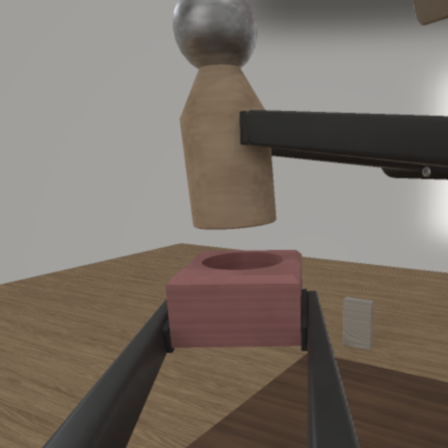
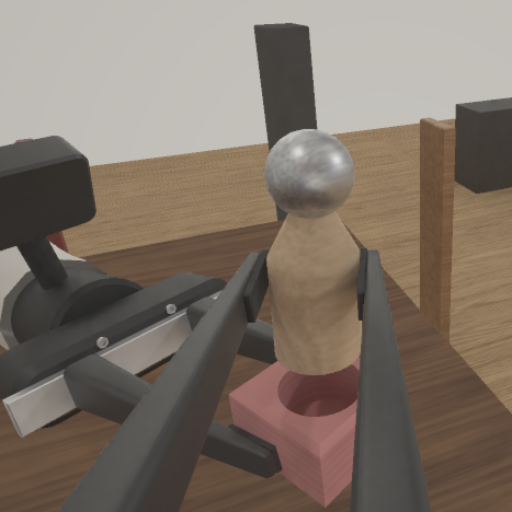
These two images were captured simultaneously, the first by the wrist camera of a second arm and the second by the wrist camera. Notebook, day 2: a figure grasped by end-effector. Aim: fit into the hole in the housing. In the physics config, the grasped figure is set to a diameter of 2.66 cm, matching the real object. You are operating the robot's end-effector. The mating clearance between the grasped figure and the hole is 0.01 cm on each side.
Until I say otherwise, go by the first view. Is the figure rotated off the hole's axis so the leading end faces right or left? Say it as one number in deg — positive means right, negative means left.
2

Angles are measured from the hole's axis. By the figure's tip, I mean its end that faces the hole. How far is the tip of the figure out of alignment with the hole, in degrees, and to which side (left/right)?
2 degrees, right

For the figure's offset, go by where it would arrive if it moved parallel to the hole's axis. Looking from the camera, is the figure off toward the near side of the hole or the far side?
Near side

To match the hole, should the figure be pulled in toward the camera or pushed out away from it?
Pushed out

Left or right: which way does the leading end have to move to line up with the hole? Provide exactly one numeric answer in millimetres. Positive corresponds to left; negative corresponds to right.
-2

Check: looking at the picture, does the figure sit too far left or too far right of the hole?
Too far left
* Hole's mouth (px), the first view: [243, 260]
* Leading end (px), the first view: [235, 223]
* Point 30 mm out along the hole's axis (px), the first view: [238, 166]
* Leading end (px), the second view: [319, 348]
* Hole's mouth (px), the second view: [320, 385]
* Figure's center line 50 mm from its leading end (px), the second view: [311, 194]
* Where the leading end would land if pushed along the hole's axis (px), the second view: [322, 380]
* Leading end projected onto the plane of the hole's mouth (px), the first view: [237, 261]
